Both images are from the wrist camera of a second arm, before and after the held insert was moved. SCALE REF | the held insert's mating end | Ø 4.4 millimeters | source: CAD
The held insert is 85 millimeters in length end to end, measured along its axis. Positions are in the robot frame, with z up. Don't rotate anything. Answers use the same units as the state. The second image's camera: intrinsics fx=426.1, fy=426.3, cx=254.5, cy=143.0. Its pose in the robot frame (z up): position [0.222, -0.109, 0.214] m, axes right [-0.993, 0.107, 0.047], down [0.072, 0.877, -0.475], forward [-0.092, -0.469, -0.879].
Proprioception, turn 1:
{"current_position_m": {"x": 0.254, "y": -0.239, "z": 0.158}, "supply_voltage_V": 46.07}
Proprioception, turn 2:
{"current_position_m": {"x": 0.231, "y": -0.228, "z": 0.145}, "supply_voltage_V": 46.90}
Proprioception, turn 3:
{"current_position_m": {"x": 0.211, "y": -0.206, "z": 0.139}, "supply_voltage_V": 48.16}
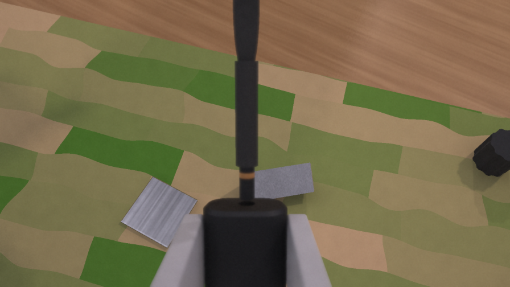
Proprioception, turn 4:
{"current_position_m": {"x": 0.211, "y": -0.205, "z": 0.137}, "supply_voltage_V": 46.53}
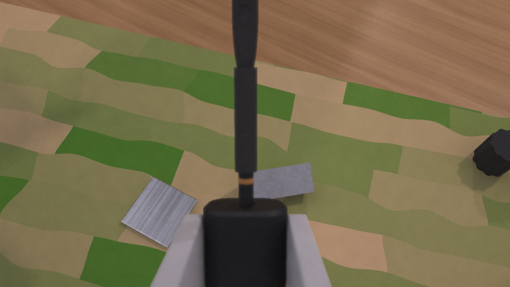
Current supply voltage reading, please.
46.53 V
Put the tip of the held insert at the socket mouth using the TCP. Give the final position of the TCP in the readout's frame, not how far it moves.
{"x": 0.211, "y": -0.206, "z": 0.134}
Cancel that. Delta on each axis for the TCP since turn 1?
{"x": -0.043, "y": 0.034, "z": -0.021}
